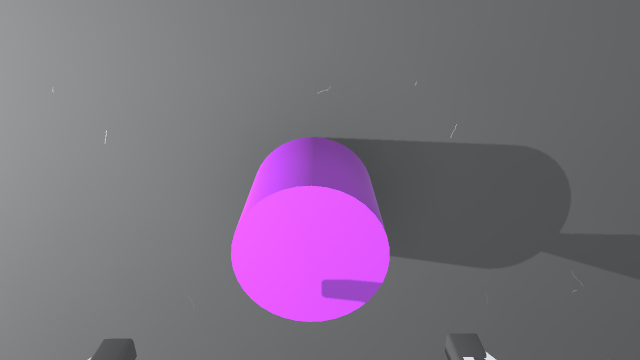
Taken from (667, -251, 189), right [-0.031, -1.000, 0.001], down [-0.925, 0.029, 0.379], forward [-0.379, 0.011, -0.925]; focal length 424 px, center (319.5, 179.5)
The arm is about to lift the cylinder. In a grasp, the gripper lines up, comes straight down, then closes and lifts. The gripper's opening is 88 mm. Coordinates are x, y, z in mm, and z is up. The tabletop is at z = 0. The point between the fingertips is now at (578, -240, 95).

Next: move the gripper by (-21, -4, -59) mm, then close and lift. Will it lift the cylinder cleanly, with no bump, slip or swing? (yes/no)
no

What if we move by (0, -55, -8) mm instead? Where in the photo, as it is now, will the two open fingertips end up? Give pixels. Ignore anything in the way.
(329, 323) and (623, 319)

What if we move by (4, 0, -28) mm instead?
(165, 277) and (423, 273)

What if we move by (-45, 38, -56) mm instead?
(121, 333) and (317, 331)

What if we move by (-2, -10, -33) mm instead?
(201, 281) and (447, 277)
